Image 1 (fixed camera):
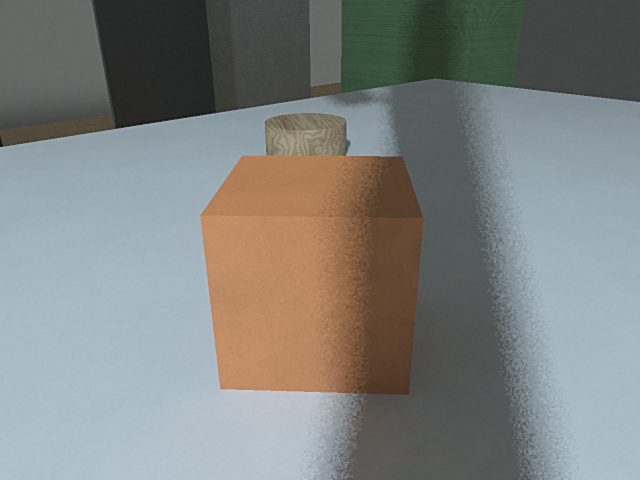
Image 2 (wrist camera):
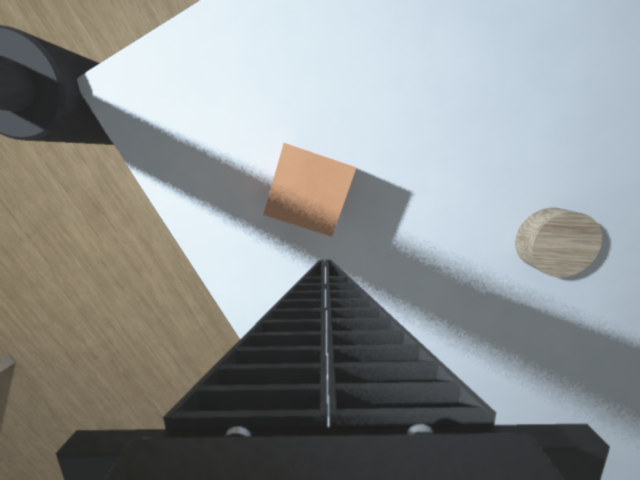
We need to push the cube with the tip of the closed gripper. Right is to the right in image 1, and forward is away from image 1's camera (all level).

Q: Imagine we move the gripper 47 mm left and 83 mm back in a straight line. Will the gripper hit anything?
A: No
